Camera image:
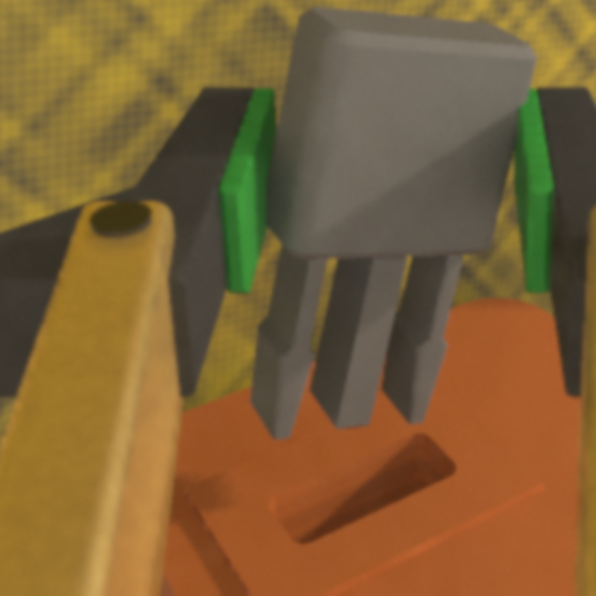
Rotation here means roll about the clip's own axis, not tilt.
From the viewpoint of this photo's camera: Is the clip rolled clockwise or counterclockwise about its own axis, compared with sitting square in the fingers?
Counterclockwise
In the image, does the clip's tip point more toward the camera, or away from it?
Away
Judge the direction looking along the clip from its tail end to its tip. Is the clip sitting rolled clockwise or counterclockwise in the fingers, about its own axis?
Counterclockwise
